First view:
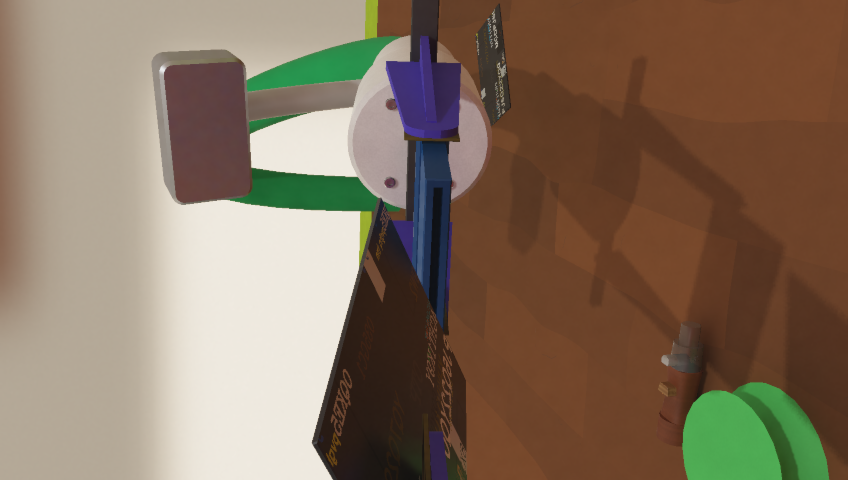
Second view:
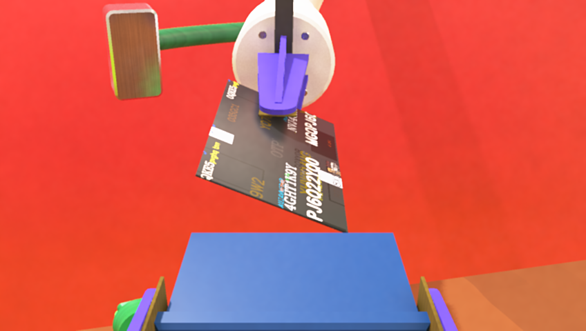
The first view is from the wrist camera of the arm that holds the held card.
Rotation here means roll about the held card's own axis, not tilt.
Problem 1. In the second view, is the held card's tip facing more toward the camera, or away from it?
Toward
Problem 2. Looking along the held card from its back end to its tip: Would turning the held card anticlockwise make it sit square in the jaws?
No
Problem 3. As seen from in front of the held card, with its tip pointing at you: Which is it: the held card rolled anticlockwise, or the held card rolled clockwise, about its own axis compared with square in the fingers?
Clockwise
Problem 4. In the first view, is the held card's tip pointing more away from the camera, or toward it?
Away
